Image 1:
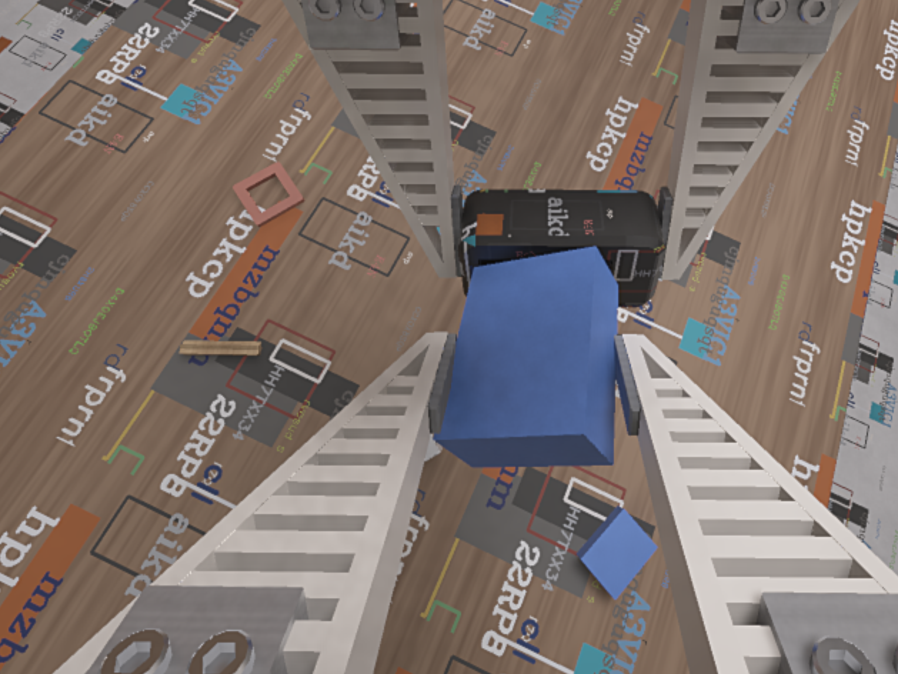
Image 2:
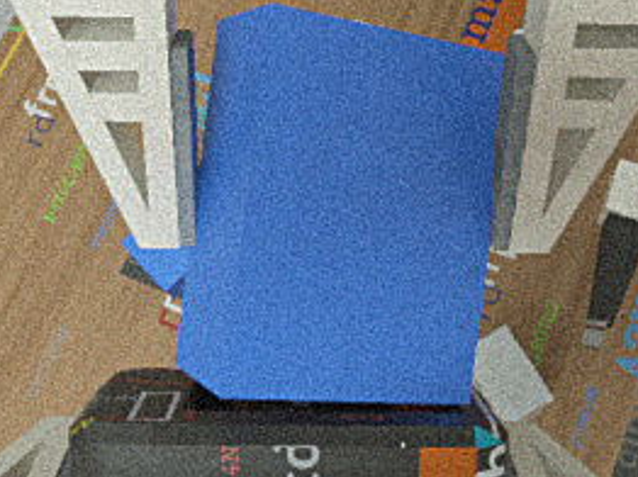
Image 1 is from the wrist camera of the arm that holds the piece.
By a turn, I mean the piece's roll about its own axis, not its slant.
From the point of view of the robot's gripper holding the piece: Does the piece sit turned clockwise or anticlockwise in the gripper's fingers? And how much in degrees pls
25 degrees anticlockwise
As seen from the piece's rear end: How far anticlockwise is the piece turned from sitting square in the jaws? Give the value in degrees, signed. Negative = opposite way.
25
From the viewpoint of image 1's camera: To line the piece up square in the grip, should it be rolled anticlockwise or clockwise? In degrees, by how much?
25 degrees clockwise
